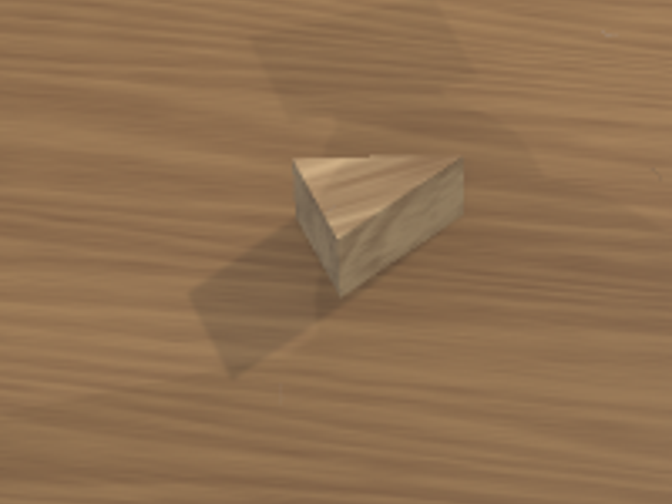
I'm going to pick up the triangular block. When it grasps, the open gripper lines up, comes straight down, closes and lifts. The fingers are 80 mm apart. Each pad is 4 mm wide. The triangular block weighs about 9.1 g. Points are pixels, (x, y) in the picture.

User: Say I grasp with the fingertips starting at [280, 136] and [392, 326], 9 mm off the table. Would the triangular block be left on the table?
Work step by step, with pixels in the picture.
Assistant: Way in: clear.
The fingers overlap it by 12 mm from their tips.
Width at the pads: 30 mm
Once gripped, the pads press on it about 20° from head-on.
Weight: about 9.1 g
Center of mass: [365, 213], 9 mm horizontally from the middle of where it's gripped
The pads can hold that.
Answer: No.
